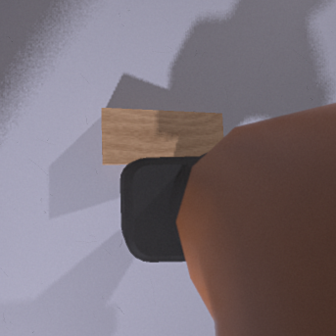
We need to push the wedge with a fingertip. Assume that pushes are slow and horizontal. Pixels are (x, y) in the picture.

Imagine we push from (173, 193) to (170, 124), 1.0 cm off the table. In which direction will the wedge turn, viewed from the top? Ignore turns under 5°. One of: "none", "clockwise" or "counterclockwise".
counterclockwise

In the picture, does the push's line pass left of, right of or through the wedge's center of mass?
Right of it

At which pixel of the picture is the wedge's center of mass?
(147, 138)
